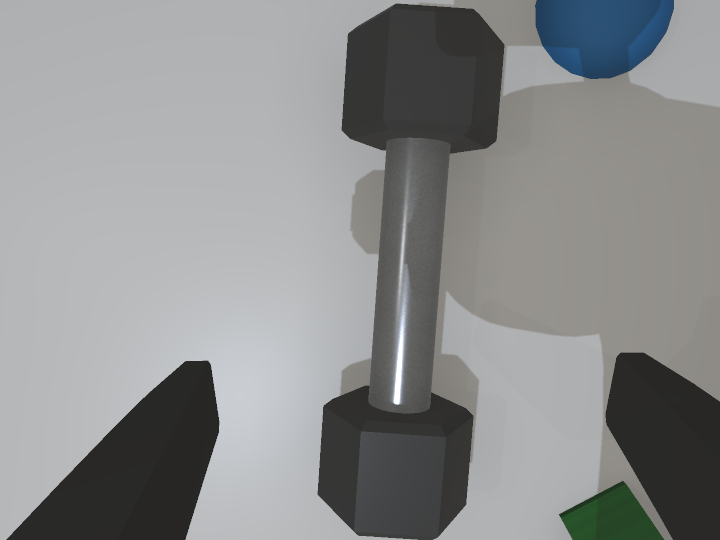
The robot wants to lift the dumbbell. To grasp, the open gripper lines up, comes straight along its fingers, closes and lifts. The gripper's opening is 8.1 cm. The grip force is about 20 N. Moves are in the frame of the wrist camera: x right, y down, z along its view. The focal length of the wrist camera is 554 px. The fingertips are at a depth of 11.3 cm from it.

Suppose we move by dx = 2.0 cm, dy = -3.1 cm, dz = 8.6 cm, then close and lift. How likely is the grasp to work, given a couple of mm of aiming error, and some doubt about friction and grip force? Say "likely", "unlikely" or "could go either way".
unlikely

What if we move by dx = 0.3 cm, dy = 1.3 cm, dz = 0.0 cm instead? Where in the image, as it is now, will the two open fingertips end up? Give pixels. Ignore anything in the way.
(229, 456) and (624, 449)

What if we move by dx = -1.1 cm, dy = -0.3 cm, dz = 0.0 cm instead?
(161, 379) and (556, 372)

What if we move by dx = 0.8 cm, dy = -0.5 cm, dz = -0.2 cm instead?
(254, 368) and (655, 361)

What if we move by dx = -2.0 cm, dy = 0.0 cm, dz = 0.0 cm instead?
(116, 393) and (511, 386)
